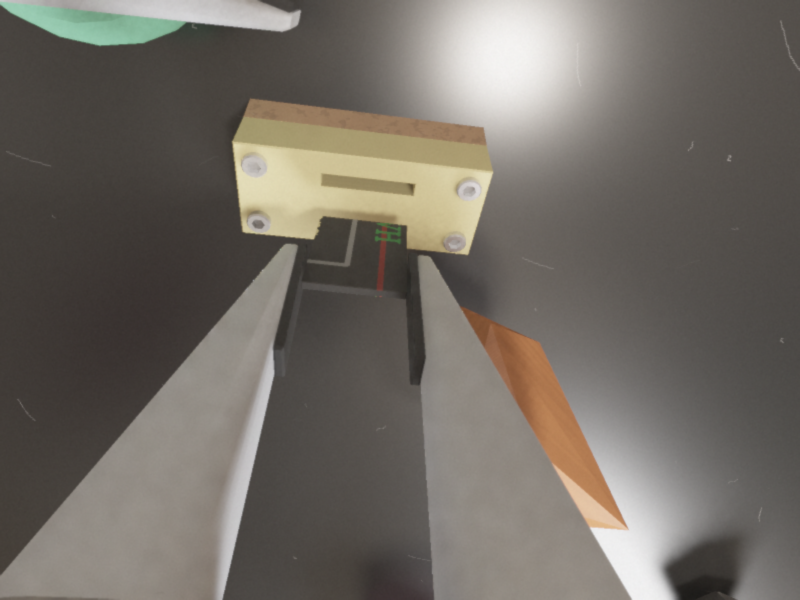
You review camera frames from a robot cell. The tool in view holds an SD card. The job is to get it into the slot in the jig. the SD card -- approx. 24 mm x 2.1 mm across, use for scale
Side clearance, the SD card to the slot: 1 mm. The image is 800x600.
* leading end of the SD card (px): (363, 223)
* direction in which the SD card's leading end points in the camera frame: [0.02, -0.59, 0.80]

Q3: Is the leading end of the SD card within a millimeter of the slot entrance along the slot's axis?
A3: no
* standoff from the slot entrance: 7.3 mm
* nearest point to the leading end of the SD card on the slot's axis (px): (367, 200)
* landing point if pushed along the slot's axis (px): (365, 207)

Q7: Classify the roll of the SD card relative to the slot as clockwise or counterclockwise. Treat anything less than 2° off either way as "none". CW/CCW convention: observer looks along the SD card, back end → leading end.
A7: none

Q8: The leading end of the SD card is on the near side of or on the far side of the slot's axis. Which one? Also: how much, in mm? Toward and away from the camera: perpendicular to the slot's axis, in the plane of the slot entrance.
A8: far side, 7.7 mm

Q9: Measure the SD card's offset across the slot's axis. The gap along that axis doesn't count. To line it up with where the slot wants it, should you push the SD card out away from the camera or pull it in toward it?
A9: Pull in

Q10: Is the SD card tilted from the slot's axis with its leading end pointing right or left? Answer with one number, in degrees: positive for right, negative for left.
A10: +2

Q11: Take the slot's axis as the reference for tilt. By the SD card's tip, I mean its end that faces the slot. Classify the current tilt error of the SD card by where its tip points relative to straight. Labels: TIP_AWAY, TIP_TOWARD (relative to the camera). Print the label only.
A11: TIP_AWAY
